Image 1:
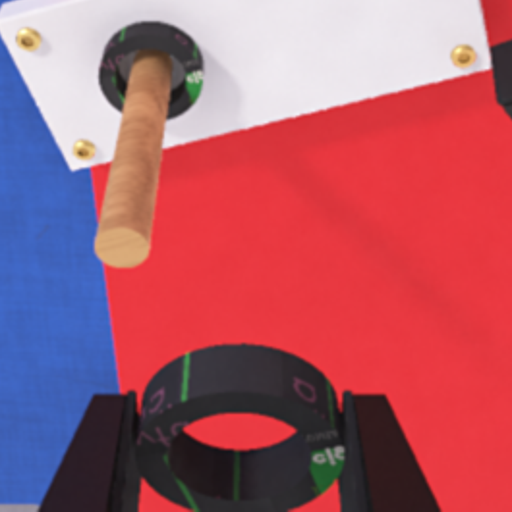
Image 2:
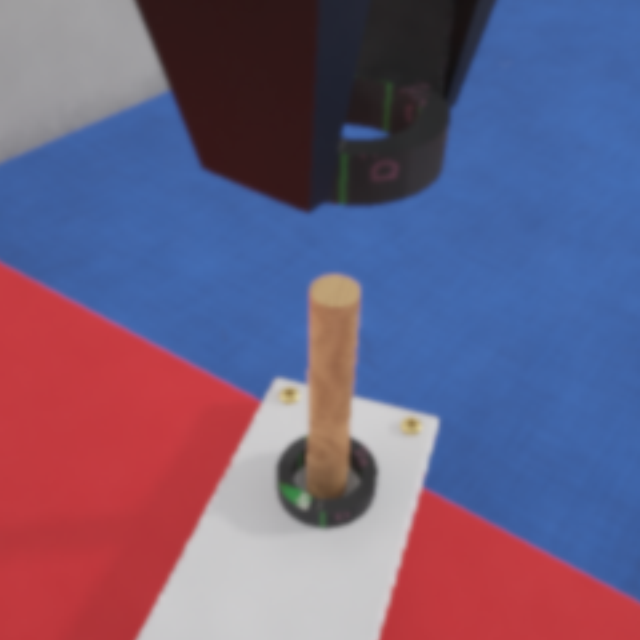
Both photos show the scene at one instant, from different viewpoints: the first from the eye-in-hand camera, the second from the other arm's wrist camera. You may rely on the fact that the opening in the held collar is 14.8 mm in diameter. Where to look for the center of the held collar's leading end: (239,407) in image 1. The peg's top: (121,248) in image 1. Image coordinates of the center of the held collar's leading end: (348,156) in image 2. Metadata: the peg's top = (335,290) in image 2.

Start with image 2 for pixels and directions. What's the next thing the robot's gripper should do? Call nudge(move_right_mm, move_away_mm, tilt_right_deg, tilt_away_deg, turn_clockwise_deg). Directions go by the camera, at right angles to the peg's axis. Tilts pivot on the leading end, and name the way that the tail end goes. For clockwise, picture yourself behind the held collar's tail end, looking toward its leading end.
nudge(-0.8, 22.1, 0, 0, 0)
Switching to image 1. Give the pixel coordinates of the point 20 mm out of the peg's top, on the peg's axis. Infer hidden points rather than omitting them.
(103,355)
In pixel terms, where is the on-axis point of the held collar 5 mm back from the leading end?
(239,450)
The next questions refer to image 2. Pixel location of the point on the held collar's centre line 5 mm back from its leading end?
(350,113)
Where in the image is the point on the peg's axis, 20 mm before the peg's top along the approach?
(340,184)
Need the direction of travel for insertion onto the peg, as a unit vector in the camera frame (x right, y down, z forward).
[-0.07, 0.73, 0.68]
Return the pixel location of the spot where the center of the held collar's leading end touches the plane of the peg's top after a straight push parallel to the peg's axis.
(336,386)
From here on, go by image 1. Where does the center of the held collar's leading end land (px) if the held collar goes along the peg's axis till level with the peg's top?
(239,185)
